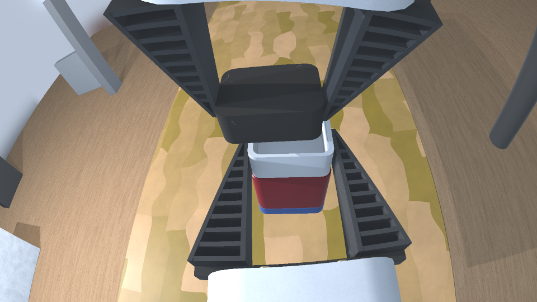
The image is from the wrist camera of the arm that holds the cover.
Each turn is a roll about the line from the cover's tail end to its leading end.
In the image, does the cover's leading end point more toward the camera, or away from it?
Away

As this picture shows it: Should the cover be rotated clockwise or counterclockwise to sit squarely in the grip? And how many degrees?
0°
